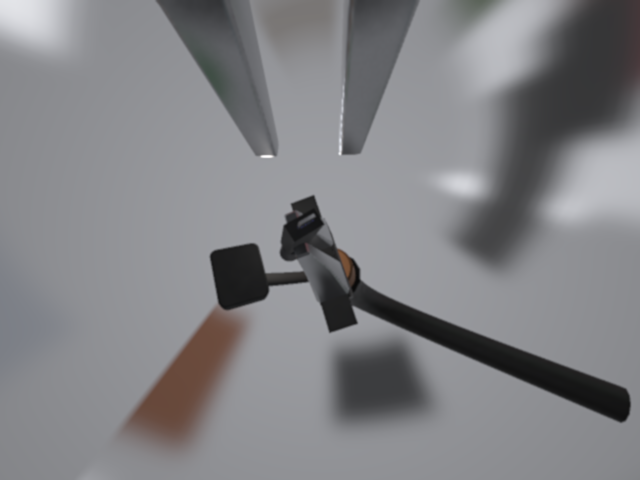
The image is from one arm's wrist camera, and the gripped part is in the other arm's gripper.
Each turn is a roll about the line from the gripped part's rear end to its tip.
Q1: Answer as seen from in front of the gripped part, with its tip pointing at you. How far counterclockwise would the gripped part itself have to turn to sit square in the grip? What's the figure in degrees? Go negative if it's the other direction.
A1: -18

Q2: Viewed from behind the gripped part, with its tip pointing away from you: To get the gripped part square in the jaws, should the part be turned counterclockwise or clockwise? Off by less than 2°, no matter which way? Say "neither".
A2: Counterclockwise

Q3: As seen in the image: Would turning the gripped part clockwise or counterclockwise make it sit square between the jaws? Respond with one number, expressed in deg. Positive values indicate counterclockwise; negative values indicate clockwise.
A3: -18

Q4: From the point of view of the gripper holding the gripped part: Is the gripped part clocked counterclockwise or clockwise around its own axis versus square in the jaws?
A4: Clockwise
